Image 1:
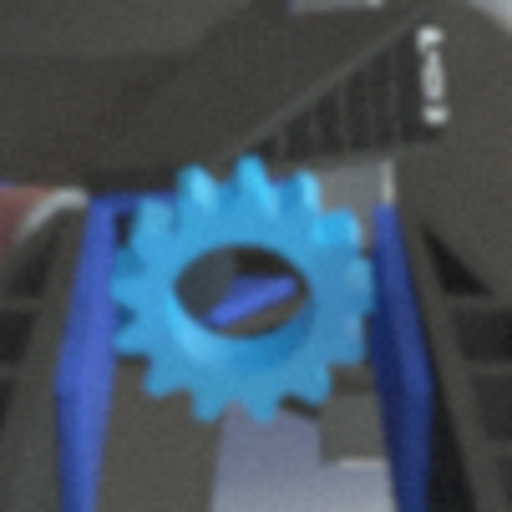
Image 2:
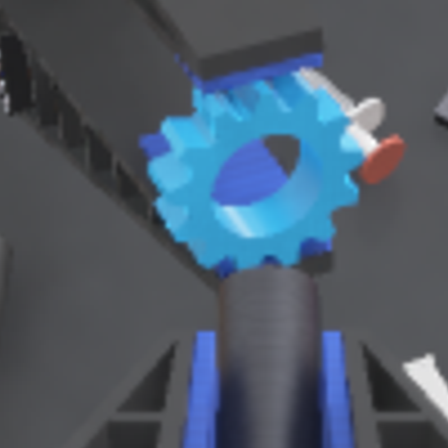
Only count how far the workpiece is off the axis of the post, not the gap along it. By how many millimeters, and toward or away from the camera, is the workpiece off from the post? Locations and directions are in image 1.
2 mm away from the camera.
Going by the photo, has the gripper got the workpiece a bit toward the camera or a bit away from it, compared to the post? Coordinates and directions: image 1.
A bit away from the camera, 2 mm.
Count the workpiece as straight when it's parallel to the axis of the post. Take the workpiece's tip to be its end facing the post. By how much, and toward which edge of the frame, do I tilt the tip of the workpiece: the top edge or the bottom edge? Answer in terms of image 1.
26° toward the bottom edge
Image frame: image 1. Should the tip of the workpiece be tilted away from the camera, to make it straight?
No
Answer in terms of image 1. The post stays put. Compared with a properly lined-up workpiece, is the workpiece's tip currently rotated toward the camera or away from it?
The tip is rotated 15° away from the camera.
